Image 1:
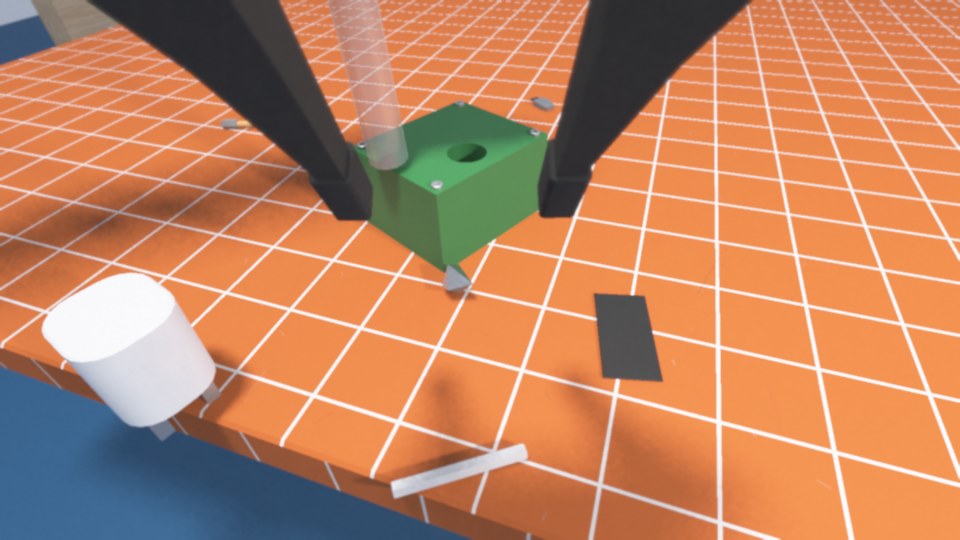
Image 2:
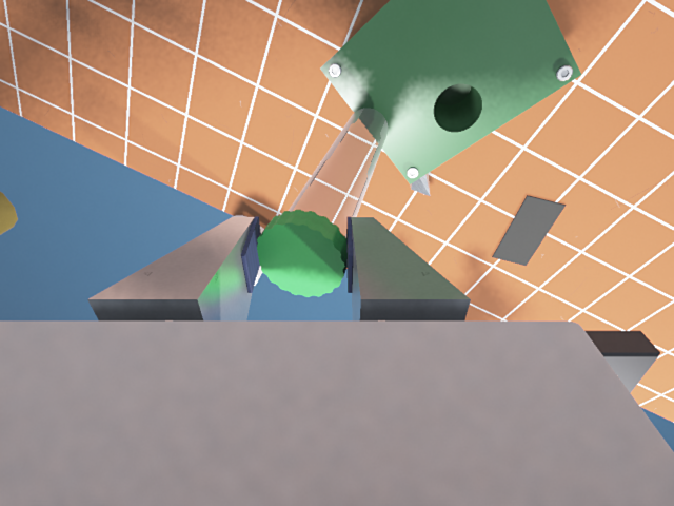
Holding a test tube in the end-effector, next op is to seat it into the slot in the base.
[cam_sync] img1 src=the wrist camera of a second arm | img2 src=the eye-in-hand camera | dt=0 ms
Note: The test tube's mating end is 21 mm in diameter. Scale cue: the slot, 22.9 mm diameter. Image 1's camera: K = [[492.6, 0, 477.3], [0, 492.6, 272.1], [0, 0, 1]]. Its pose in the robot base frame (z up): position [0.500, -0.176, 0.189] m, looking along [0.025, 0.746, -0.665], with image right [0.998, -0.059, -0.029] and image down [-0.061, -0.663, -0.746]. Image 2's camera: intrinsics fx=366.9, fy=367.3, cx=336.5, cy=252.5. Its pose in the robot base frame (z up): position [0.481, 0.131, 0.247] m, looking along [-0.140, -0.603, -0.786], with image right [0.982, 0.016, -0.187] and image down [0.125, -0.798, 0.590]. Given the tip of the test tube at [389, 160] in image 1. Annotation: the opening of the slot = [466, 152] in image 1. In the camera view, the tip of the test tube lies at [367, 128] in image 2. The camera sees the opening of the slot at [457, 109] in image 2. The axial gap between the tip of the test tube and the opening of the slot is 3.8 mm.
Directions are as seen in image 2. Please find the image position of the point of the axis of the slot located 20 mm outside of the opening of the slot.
[460, 121]

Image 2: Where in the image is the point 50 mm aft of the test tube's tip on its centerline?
[347, 169]

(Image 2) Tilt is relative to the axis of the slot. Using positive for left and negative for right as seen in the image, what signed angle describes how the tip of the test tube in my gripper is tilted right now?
-3°

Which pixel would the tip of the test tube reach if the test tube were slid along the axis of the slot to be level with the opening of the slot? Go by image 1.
[390, 167]

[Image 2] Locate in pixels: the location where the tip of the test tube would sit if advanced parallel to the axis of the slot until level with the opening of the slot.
[368, 126]

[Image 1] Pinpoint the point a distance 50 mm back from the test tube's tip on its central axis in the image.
[368, 68]

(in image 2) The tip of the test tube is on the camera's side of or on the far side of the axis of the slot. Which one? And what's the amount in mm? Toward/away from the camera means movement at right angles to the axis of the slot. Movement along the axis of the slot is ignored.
Far side, 10 mm

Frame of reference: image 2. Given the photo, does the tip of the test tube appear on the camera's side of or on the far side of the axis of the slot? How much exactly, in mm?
Far side, 10 mm

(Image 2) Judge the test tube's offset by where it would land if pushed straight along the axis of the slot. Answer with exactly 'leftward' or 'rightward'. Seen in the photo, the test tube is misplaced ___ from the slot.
leftward

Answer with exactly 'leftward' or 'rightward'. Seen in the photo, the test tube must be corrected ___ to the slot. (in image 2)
rightward

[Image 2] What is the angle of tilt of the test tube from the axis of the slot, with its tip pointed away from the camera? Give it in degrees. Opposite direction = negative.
-1

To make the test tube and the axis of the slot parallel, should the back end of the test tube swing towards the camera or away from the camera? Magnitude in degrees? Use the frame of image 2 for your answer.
Towards, 1 degree

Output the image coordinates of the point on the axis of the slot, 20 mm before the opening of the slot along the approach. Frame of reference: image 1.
[465, 119]

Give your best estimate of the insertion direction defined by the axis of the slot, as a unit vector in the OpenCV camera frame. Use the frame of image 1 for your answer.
[0.03, 0.75, 0.67]

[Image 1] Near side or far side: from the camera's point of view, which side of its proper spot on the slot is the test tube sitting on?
Near side

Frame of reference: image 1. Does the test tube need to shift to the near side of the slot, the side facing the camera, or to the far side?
far

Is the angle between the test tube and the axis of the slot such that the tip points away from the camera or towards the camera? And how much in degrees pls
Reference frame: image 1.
Away, 1 degree

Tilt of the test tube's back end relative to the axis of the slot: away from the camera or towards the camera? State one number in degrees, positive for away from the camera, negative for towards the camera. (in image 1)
-1
